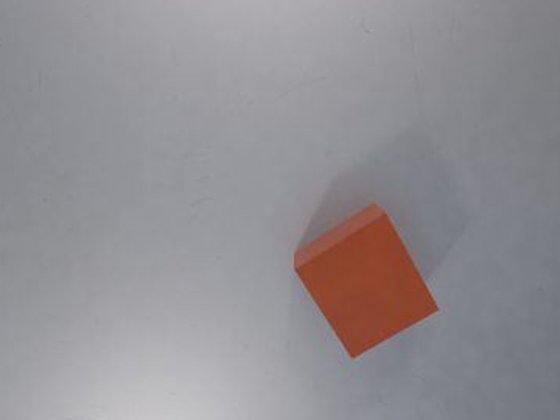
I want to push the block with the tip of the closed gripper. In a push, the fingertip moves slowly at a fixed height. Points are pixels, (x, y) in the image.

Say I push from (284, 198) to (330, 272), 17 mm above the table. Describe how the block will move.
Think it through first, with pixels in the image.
In the image, it goes mostly down.
The center of mass is at (362, 279).
The push's line passes left of the center of mass.
Pushing down, left of the center of mass, turns it counterclockwise.
Answer: It slides, and turns counterclockwise by about 10° (seen from above).
